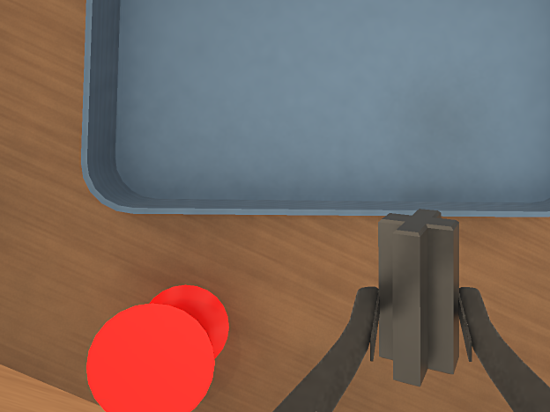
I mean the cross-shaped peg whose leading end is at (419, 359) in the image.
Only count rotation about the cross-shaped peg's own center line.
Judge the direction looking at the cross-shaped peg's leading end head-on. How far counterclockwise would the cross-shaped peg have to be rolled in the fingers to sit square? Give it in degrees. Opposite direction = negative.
-18.7
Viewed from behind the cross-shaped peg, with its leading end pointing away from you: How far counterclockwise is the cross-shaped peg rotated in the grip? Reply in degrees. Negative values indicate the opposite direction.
-18.7
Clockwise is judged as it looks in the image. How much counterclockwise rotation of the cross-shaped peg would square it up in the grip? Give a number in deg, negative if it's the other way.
18.7
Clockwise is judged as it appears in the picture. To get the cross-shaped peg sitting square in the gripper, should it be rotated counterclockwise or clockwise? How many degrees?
counterclockwise, 18.7°
